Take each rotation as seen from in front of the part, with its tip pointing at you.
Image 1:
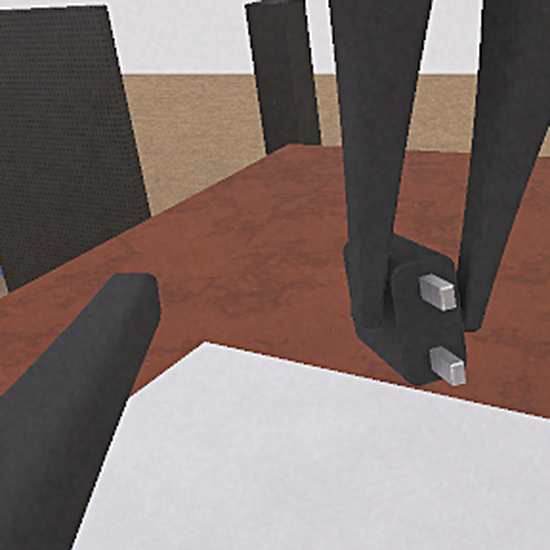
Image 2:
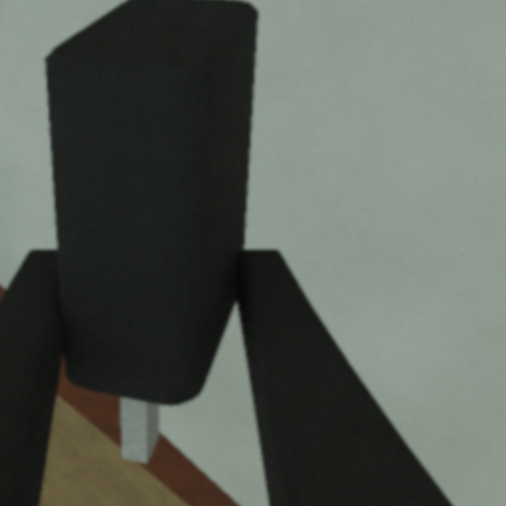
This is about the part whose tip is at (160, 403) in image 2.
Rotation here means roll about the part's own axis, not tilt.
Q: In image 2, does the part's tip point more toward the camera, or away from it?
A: away
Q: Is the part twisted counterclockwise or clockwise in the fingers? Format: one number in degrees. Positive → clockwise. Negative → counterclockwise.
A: -17
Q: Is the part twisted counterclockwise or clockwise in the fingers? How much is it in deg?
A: 17° counterclockwise
